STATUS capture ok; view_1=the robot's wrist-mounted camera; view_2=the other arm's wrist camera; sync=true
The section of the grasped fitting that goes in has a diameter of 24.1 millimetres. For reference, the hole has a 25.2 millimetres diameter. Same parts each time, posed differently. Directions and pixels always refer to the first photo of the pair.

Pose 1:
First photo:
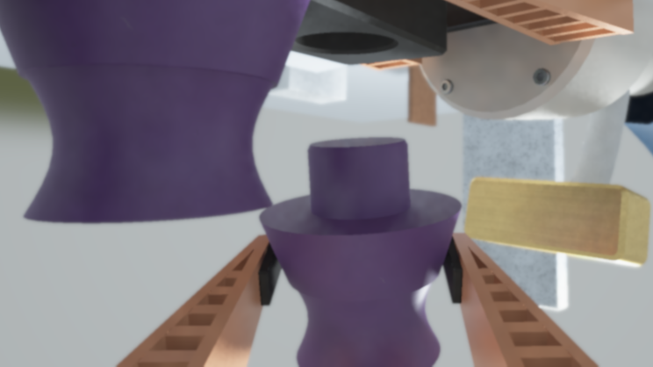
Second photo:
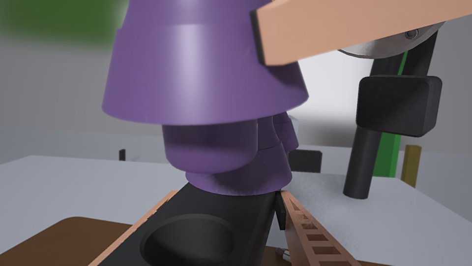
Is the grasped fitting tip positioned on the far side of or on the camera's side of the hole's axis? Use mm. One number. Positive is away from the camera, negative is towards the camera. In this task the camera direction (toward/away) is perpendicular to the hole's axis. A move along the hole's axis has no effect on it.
-5.7
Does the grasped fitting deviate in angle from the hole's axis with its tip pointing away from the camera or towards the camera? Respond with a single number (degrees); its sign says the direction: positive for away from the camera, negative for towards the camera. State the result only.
-6.1
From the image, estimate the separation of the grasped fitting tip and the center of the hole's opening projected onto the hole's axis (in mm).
24.7

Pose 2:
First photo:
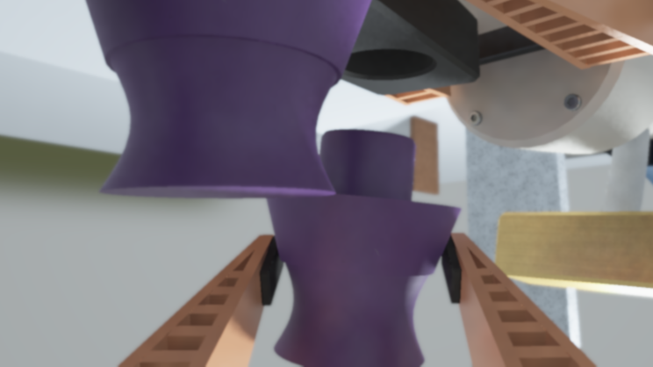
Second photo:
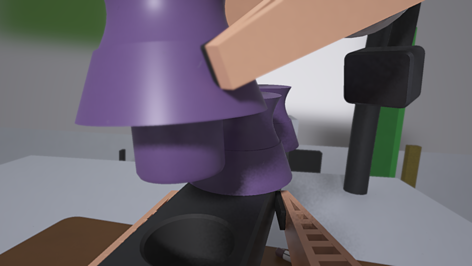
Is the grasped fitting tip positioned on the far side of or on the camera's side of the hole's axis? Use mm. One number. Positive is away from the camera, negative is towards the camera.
-0.9
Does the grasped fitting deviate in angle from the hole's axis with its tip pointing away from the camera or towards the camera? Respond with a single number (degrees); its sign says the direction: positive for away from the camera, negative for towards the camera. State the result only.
0.0
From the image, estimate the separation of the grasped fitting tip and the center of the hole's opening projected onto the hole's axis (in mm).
19.1
